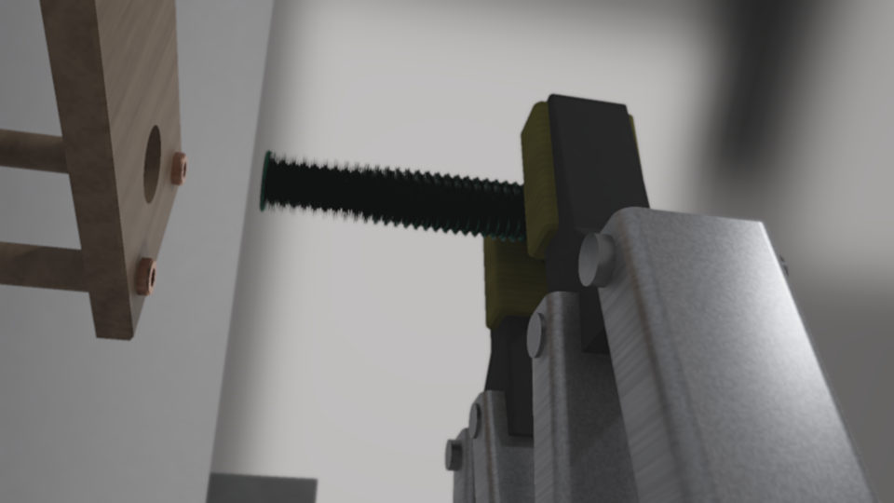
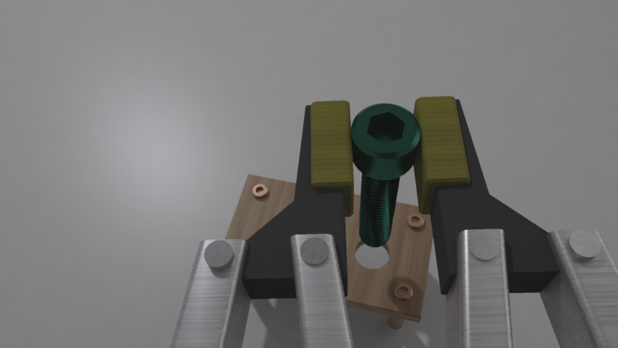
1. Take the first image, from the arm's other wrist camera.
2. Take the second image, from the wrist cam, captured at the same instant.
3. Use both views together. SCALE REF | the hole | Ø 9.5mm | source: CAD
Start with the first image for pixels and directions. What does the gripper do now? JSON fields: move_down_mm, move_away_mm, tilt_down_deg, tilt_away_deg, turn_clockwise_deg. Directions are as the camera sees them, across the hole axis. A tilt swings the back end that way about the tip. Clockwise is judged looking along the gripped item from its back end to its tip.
{"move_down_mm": -0.4, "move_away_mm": 0.3, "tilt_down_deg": 0, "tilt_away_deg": 0, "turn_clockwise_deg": 0}
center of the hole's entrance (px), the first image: (152,164)
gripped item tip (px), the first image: (263,181)
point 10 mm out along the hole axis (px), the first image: (238,174)
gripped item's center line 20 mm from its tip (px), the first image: (423,200)
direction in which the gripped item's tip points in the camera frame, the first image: [-0.98, -0.11, -0.18]
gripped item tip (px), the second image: (374,233)
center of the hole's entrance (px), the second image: (372,252)
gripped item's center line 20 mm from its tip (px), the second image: (378,194)
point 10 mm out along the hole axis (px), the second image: (373,236)
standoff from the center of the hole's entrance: 13.0 mm
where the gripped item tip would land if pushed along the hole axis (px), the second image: (372,254)
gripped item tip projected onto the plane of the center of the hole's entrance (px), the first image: (151,167)
